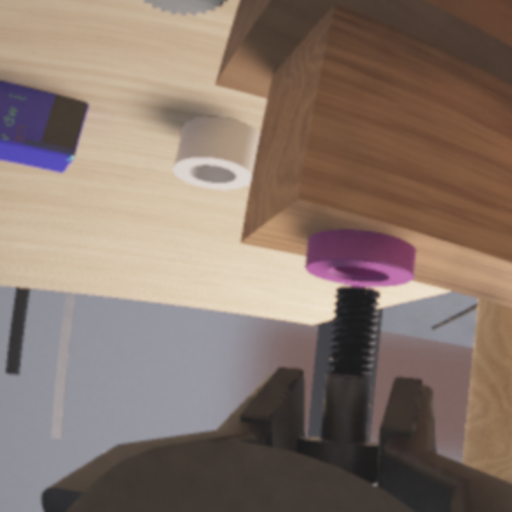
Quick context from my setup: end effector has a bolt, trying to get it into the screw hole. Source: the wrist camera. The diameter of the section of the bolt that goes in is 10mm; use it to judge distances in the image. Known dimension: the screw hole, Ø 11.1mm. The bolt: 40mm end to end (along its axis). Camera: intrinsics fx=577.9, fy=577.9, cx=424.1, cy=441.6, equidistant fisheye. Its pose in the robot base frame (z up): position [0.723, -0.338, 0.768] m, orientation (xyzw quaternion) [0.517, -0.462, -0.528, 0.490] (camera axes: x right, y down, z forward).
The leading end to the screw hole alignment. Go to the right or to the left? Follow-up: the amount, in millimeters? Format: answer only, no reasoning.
Left, 0.3 mm
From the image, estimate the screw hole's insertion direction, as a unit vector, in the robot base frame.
[0.00, 0.00, -1.00]
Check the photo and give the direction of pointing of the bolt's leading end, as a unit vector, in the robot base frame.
[0.00, 0.00, -1.00]
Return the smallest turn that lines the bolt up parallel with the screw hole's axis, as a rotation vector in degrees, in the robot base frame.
[0, 0, 0]
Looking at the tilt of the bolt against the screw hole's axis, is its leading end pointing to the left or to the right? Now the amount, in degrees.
0°
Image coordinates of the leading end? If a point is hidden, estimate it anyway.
(358, 290)
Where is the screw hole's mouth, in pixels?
(358, 274)
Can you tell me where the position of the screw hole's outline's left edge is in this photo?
(332, 272)
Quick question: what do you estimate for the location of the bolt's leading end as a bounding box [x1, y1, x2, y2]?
[335, 285, 380, 295]
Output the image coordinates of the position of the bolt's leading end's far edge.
(357, 295)
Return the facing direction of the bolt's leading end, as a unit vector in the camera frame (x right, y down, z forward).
[0.09, -0.99, -0.04]
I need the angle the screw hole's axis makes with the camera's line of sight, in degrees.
76°
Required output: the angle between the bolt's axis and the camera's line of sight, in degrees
78°
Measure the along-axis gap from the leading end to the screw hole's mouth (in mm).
3.4 mm
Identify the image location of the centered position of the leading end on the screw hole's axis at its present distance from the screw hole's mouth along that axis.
(356, 290)
